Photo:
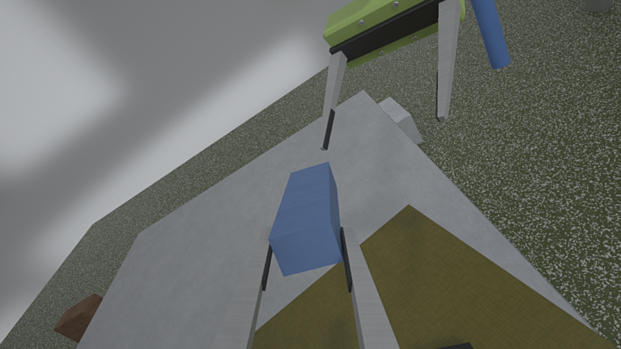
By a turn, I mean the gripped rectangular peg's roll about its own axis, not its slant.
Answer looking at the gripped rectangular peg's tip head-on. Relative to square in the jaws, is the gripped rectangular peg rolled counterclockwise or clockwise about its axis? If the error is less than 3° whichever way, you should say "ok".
clockwise
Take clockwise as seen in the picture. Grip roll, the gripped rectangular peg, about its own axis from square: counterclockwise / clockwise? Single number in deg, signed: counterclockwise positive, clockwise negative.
19
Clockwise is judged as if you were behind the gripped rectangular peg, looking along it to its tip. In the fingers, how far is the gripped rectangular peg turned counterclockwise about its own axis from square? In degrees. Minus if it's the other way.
19
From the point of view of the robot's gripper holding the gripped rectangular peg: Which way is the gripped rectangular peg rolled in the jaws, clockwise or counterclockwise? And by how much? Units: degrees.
19° counterclockwise
